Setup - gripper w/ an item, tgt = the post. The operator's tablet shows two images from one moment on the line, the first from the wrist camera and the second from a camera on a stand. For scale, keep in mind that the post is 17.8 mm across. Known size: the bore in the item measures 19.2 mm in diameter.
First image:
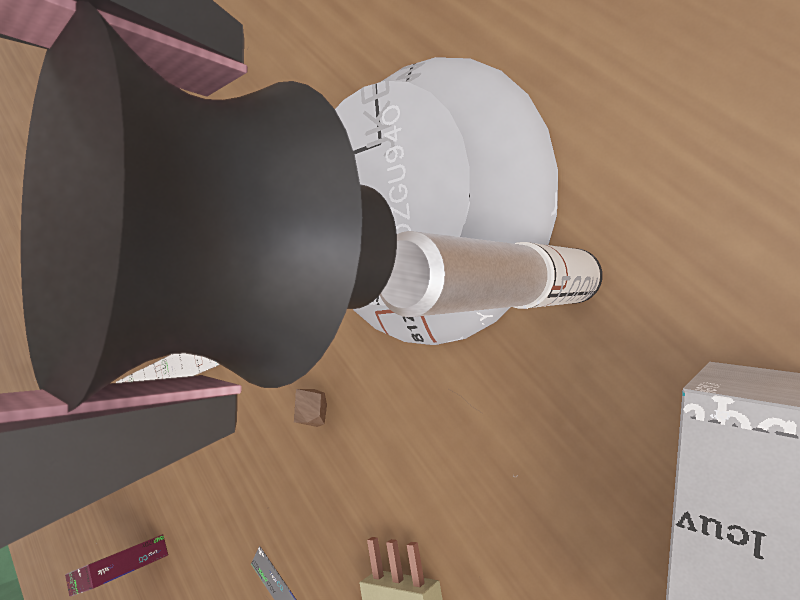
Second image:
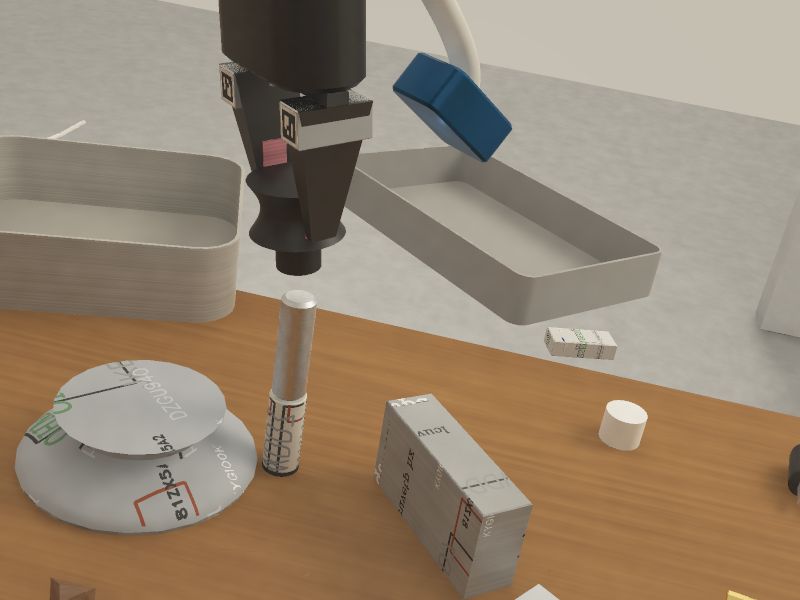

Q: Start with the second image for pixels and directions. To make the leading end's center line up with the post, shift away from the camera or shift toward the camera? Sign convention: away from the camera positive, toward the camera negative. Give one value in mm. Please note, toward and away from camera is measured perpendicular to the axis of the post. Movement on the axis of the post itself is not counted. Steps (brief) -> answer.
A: The second image: leading end at (298, 265), post at (299, 296)
The first image: leading end at (354, 247), post at (402, 274)
Let g be the gap along the axis, d the offset away from the second image's camera, and s the offset to the right in the second image
s ≈ -2.1 mm
In the second image it looks 14.8 mm out along the axis: 0.89 g + 0.46 d = 14.8
In the first image it looks -4.7 mm across the axis (down is positive): -0.89 d + 0.46 s = -4.7
Solving: g = 14.5 mm, d = 4.2 mm
=> -4.2
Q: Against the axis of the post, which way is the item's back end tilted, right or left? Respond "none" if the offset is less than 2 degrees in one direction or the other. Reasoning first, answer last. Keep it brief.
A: Leading end at (298, 265)
30 mm back along its center line: (296, 209)
If it were straight, that would be at (305, 209)
The difference has a component of 8.2 px left
At about 2.12 px/mm, that's 8.2 / 2.12 = 3.9 mm
Its back end leans asin(3.9 / 30) = 7° that way, so its leading end points right
=> left
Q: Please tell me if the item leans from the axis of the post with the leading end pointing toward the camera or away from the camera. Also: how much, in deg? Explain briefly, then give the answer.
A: If it were straight, the item would be seen about 64° from end-on
It's seen about 64° from end-on
Its back end leans 64 - 64 = 0°
=> 0 degrees
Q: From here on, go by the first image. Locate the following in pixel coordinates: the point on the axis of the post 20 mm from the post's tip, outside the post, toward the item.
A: (331, 273)
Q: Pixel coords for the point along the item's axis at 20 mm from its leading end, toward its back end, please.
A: (254, 236)
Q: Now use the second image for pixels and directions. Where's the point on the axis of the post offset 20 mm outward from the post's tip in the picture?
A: (303, 259)
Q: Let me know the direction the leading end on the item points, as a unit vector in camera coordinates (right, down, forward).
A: [-0.02, 0.88, 0.48]
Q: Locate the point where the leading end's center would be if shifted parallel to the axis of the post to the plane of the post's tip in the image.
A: (295, 291)
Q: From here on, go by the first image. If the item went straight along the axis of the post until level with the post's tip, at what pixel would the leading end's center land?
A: (403, 250)
